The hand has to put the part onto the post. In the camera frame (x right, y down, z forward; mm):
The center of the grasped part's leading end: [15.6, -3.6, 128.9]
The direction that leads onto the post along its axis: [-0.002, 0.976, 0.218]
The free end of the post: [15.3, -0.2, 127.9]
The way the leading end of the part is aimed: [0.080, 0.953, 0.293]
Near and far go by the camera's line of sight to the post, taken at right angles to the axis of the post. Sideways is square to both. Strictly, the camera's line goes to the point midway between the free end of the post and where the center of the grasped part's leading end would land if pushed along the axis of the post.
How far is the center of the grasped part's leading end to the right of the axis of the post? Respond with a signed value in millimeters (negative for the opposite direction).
0.0
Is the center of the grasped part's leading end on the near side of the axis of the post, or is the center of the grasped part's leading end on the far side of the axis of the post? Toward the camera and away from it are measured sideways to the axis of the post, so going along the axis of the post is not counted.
Far side
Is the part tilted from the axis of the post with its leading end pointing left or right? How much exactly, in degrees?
4 degrees right
